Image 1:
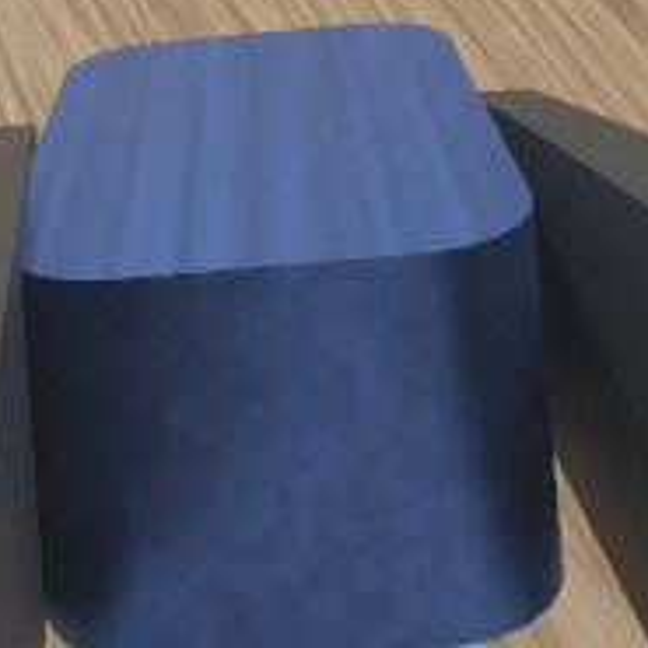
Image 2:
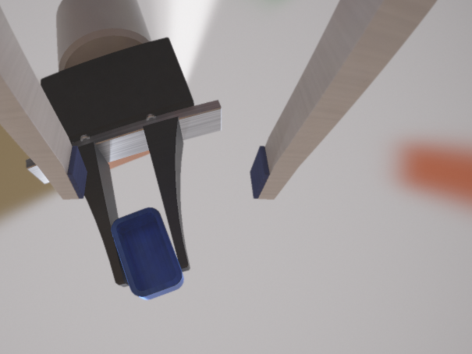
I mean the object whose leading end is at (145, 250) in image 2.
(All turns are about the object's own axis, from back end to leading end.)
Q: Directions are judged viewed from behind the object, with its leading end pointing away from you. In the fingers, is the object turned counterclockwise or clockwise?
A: Clockwise
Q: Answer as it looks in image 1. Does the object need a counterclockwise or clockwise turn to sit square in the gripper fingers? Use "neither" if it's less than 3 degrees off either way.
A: Counterclockwise
